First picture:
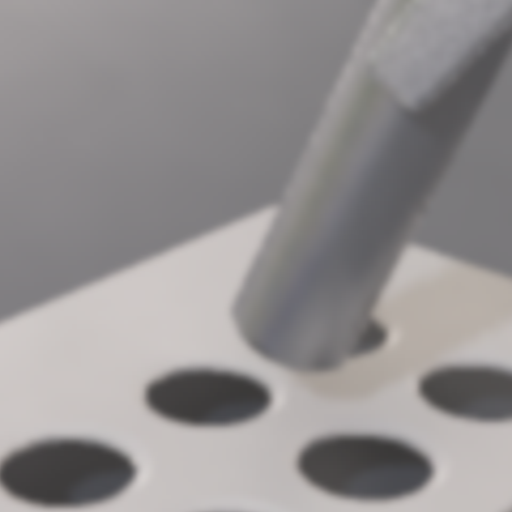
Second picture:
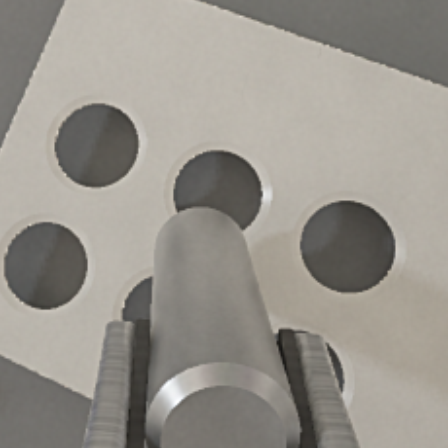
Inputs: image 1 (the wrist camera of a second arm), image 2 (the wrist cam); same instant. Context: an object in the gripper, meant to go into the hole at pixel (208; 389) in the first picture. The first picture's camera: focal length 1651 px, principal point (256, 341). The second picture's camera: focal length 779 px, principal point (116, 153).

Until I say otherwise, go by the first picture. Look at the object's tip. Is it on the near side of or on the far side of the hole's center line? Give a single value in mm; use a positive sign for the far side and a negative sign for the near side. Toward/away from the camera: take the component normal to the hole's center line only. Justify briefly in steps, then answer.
Lower end at (283, 343), hole at (208, 389)
Gap along the axis ≈ 11.9 mm
Pushed straight in, it lands at (281, 412)
Its miss has a component of 21.3 px to the near side
Scale that way ≈ 3.11 px/mm
Offset = 21.3 / 3.11 = 6.8 mm
Final answer: -6.8
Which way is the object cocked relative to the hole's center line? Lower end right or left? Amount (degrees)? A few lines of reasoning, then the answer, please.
Lower end at (283, 343)
30 mm back along its center line: (369, 173)
If it were straight, that would be at (291, 156)
The difference has a component of 78.7 px right
At about 7.01 px/mm, that's 78.7 / 7.01 = 11.2 mm
Its top leans asin(11.2 / 30) = 22° that way, so its lower end points left
Final answer: 22° left
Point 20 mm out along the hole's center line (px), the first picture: (210, 273)
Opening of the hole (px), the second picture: (217, 193)
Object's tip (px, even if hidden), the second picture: (200, 248)
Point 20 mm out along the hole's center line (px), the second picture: (212, 183)
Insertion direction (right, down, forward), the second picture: [0.17, 0.15, 0.97]
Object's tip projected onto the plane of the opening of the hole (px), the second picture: (203, 250)
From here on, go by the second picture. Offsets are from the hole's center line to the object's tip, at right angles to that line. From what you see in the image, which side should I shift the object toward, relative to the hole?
The right
